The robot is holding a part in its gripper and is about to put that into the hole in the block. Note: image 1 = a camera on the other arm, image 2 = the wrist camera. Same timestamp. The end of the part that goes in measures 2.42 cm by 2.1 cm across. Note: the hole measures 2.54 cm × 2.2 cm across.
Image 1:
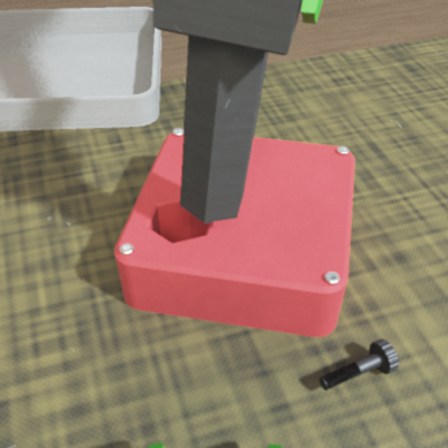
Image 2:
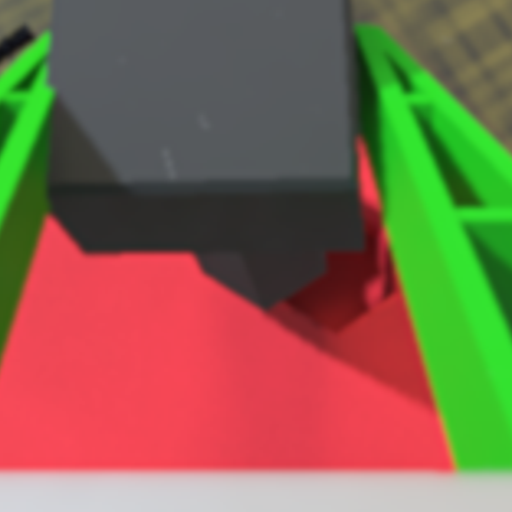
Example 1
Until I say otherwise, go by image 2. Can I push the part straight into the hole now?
Not yet. Tilt the part's rear end 6 deg right, pivoting on its bottom. Move the part 12.6 mm right and 0.8 mm down in the image. Then slide it straight in.
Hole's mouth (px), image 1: (180, 218)
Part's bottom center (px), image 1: (212, 200)
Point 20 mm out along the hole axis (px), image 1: (177, 176)
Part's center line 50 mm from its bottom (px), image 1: (226, 73)
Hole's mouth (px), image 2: (331, 253)
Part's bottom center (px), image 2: (263, 234)
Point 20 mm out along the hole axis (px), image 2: (341, 229)
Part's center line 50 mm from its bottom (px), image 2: (237, 150)
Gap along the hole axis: 11.9 mm
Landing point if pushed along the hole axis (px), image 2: (261, 248)
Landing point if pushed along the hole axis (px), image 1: (212, 225)
